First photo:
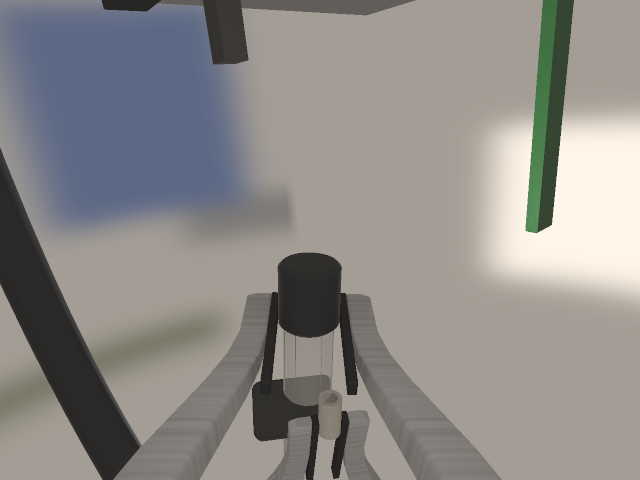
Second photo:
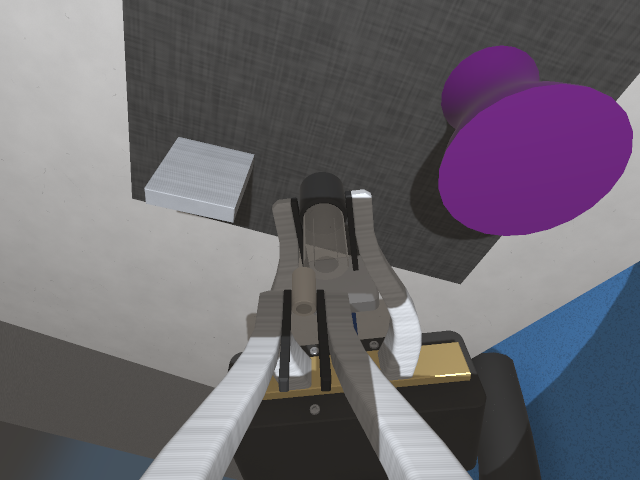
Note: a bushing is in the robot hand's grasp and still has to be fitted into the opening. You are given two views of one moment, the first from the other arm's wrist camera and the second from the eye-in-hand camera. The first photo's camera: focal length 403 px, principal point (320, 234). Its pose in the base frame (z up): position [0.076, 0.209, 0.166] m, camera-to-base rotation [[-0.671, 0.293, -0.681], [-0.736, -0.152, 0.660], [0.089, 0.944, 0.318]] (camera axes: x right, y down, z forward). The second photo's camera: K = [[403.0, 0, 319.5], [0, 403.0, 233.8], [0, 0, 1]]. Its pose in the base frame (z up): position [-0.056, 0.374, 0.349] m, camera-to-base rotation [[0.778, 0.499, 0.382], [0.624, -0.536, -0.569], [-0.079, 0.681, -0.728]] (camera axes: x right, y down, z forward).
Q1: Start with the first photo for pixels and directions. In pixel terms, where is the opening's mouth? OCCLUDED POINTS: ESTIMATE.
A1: (307, 388)
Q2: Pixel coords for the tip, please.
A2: (330, 397)
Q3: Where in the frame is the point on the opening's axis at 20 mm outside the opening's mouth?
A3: (306, 437)
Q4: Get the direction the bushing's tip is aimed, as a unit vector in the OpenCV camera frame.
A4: [0.03, -0.95, -0.32]
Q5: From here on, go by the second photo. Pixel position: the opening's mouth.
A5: (326, 264)
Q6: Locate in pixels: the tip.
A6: (303, 275)
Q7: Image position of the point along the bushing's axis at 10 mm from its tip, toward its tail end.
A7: (304, 298)
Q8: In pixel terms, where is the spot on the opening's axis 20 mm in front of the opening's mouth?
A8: (329, 312)
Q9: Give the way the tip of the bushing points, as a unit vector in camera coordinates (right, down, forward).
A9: [-0.03, -0.67, 0.74]
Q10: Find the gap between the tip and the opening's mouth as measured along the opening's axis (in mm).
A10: 4.7 mm
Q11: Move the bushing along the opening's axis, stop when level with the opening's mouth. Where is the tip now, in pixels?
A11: (303, 264)
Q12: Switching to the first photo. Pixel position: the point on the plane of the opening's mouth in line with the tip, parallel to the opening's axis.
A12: (330, 386)
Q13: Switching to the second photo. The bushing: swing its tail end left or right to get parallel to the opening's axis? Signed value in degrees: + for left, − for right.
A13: 0
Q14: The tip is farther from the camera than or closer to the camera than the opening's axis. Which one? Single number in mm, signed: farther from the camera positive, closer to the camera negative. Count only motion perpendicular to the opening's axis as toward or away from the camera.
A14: -0.3
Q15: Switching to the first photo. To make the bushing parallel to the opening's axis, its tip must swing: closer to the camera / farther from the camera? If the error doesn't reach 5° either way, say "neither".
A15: neither
